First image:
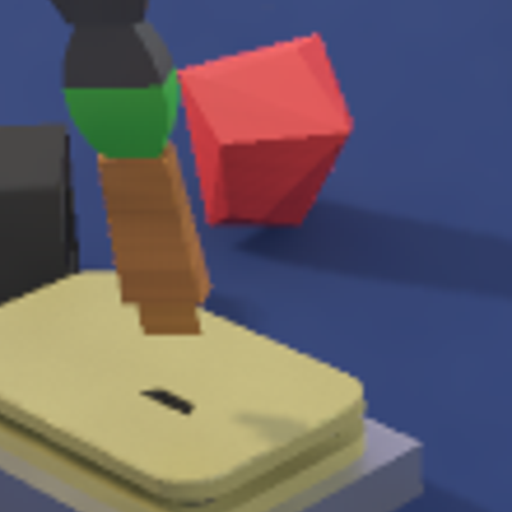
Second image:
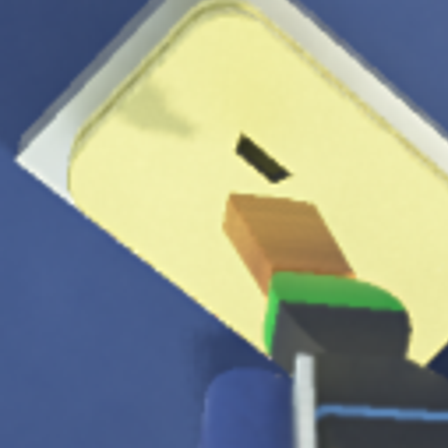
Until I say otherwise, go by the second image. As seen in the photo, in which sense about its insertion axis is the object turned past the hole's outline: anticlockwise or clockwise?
anticlockwise

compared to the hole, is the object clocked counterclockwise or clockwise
counterclockwise

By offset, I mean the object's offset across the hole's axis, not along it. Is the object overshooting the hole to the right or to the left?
left

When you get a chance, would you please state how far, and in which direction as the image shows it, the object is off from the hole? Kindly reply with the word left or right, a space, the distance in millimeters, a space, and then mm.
left 1.1 mm

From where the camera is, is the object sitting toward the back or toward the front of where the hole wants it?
back

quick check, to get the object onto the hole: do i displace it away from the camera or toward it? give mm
toward the camera, 0.7 mm

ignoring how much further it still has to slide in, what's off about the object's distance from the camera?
it's too far

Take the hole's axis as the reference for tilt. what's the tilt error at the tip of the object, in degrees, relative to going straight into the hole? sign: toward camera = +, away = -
-6°

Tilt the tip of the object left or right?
Right

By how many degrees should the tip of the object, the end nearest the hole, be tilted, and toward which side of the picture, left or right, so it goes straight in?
7° to the right

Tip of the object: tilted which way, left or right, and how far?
7° to the left
